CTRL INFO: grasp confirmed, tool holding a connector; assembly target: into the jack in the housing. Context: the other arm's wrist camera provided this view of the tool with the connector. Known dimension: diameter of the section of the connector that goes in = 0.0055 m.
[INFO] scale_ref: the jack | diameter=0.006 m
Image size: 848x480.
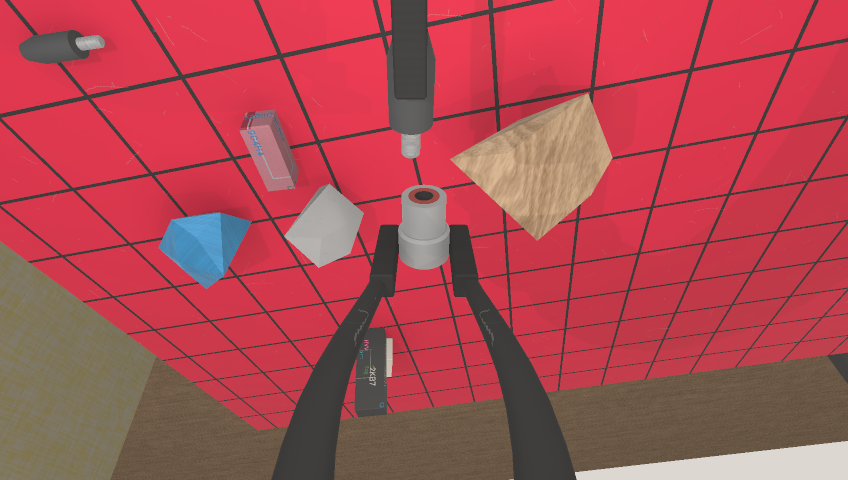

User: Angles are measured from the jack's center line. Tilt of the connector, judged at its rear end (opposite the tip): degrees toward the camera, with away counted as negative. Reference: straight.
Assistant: 10°

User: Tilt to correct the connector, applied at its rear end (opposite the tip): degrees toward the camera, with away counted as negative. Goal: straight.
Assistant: -10°

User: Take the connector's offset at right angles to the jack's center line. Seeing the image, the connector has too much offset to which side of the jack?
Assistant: The left
